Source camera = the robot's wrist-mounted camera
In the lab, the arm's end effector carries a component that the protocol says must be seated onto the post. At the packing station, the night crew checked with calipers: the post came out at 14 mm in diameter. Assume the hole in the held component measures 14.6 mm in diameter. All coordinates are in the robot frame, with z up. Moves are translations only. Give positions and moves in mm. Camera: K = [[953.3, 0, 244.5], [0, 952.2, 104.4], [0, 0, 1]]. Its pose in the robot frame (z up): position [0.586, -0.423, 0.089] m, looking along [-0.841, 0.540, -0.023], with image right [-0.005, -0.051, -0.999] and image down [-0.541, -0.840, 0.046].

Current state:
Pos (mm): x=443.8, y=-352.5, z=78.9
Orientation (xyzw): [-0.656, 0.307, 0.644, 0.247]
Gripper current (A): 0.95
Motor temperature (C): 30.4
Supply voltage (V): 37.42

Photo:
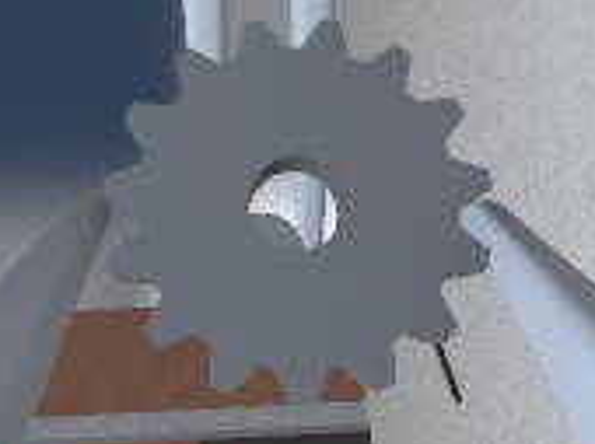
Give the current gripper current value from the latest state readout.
0.95 A

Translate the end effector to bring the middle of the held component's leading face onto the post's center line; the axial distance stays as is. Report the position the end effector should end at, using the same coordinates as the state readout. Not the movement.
x=442.4, y=-357.8, z=84.1
